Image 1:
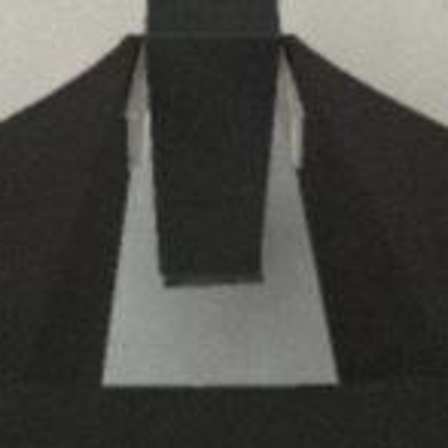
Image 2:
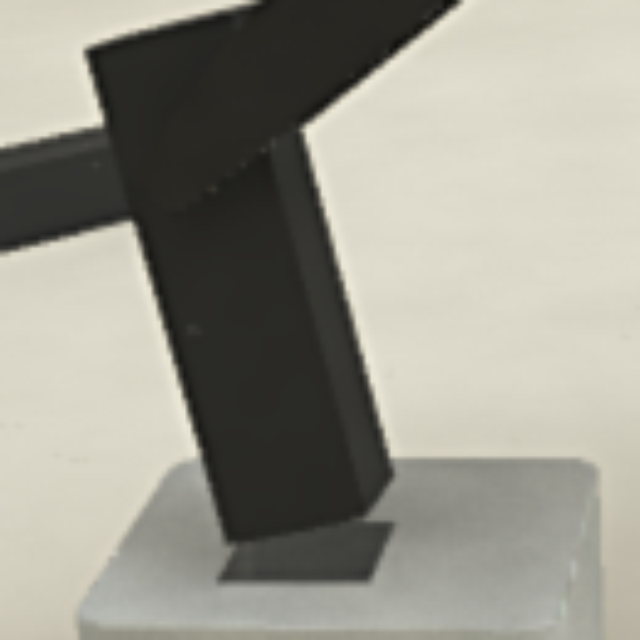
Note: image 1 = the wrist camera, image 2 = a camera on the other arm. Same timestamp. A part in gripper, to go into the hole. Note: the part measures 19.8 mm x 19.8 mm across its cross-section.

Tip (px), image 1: (208,234)
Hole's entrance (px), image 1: (211,239)
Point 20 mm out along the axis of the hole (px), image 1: (200,202)
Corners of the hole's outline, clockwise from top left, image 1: (162,196), (259,190), (263,283), (162,288)
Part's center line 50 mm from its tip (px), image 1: (211,65)
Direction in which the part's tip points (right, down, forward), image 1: [0.00, 0.75, 0.66]
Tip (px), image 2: (312,512)
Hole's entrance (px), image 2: (307,551)
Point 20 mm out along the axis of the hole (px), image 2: (295,413)
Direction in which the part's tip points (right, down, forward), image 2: [0.24, 0.93, 0.28]
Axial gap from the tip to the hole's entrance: 5.8 mm
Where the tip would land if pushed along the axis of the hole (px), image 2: (316,551)
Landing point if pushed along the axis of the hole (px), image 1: (211,244)
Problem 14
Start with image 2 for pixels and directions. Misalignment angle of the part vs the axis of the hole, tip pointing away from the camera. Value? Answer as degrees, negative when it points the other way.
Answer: -10
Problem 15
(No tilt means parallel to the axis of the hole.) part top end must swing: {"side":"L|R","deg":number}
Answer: {"side":"R","deg":10}
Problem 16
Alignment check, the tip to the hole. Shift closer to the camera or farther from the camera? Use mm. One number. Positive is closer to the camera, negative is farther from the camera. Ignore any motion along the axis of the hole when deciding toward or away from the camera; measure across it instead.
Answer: -0.3
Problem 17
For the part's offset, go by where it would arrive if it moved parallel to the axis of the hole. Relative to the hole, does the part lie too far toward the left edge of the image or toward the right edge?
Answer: It lies too far toward the right edge.
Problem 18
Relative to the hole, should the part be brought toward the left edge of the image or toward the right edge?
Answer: It should be brought toward the left edge.
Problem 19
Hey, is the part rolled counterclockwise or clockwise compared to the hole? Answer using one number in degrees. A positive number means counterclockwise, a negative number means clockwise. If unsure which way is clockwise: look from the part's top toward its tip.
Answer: 0
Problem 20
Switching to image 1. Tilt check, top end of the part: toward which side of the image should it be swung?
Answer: Left
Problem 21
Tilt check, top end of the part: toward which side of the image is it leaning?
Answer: Right
